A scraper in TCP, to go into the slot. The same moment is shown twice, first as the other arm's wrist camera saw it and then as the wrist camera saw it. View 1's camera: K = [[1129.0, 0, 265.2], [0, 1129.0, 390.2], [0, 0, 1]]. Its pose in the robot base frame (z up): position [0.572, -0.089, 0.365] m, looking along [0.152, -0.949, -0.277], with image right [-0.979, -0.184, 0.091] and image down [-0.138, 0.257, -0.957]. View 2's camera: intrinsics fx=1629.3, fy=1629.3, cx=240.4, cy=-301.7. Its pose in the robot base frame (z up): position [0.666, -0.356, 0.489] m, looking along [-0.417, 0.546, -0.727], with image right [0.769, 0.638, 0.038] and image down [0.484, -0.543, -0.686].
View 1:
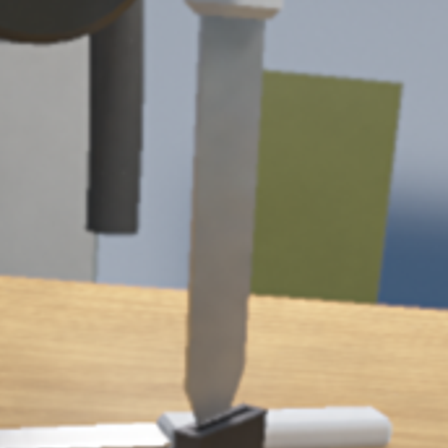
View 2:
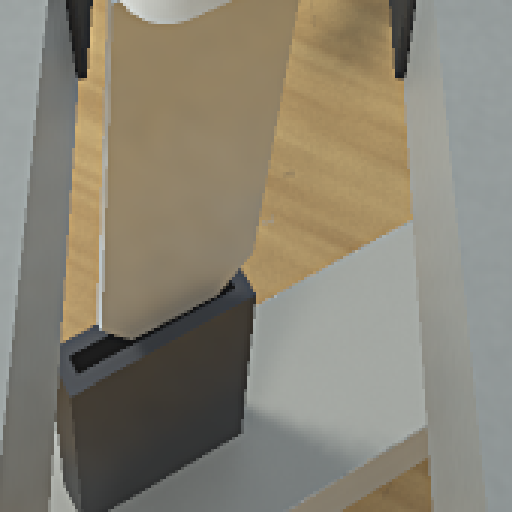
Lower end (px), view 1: [213, 416]
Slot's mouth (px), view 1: [222, 418]
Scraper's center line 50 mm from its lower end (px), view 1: [226, 158]
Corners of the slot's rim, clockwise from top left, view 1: [187, 429], [245, 406], [255, 409], [197, 432]
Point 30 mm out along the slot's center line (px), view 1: [235, 269]
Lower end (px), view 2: [173, 315]
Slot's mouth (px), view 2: [153, 322]
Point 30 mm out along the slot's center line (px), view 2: [153, 206]
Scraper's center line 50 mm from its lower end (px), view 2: [197, 100]
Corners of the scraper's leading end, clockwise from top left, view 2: [129, 336], [214, 291], [216, 295], [131, 340]
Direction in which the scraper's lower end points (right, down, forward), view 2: [-0.08, 0.69, 0.72]
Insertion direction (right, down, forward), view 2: [-0.04, 0.69, 0.73]
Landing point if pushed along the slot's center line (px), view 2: [173, 318]
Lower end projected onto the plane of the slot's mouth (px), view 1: [213, 420]
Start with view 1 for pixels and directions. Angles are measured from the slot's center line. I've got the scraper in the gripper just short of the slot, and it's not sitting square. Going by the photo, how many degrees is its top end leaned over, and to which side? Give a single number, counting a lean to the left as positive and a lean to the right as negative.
1.8°
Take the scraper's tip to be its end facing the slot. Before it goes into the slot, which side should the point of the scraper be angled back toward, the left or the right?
It should be angled back toward the left.
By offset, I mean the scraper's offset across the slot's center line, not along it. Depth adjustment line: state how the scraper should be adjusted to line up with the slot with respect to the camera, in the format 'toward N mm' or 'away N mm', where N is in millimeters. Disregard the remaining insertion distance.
away 1.6 mm
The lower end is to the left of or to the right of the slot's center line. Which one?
Left
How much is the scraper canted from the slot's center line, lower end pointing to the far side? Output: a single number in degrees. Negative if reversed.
1.4
